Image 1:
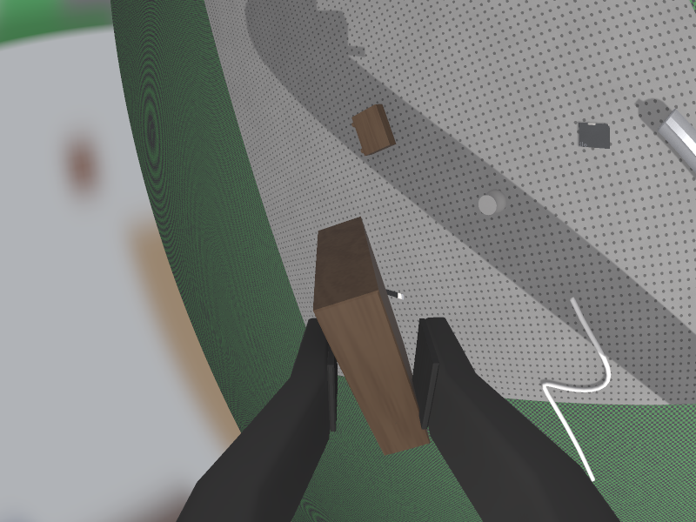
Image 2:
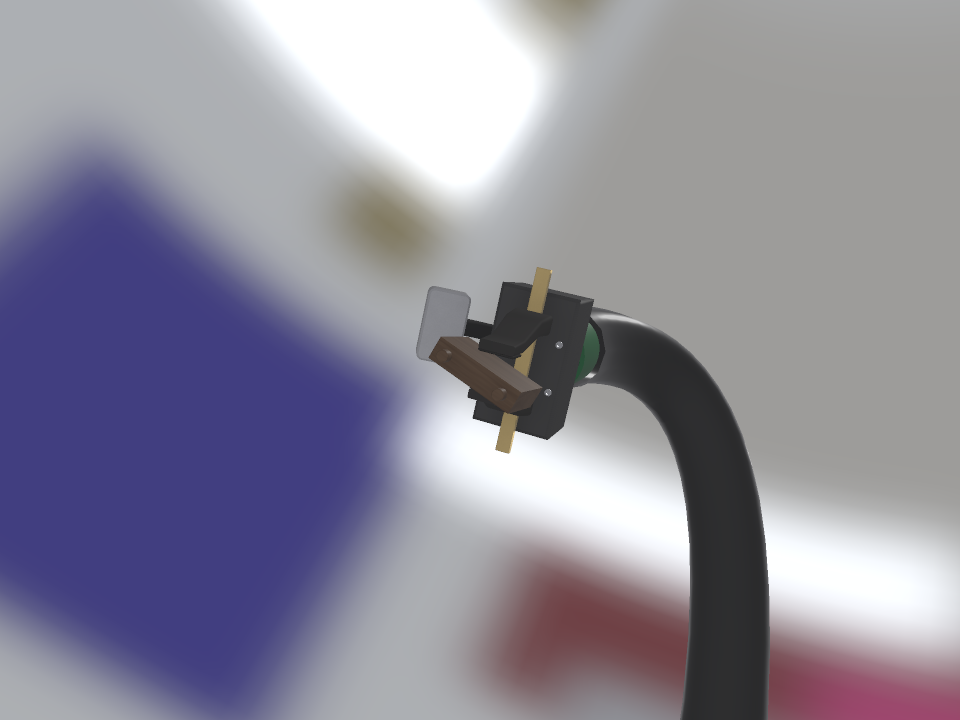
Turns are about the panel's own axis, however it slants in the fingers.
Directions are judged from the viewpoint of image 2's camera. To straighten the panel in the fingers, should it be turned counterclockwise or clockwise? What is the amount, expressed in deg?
Counterclockwise, 19°
